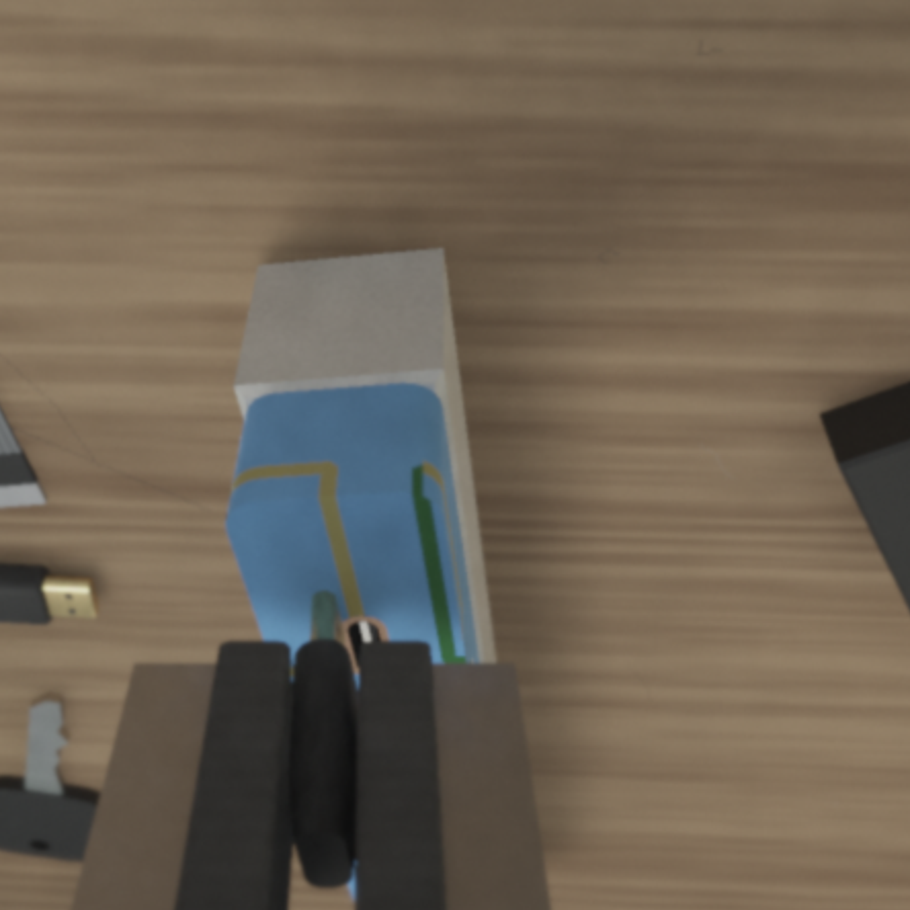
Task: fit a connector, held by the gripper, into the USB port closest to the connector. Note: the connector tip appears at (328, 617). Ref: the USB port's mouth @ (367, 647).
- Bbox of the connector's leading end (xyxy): [311, 588, 345, 645]
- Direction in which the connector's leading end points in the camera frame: [-0.02, -0.59, 0.81]
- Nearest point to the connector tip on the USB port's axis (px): (366, 657)
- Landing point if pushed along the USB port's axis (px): (329, 607)
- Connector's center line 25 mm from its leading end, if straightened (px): (306, 865)
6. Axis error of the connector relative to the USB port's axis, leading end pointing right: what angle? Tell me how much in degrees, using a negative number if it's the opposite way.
-3.2
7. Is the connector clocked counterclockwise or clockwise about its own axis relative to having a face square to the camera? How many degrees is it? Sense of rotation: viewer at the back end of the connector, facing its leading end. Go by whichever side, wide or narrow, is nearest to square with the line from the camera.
Counterclockwise, 9.5°
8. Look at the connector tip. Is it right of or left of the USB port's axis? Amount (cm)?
Left, 0.41 cm
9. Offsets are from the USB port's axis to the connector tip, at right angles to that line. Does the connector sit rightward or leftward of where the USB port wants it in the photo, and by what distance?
Leftward, 4.1 mm
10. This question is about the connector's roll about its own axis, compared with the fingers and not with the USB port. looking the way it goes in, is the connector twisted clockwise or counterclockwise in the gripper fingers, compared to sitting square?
counterclockwise
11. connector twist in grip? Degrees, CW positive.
-7.3°
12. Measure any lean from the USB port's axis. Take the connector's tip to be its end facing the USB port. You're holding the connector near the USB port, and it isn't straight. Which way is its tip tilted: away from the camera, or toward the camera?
away
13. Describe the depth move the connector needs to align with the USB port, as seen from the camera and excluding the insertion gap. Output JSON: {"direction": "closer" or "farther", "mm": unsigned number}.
{"direction": "farther", "mm": 6.2}
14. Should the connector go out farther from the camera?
Yes
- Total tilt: 6.2°
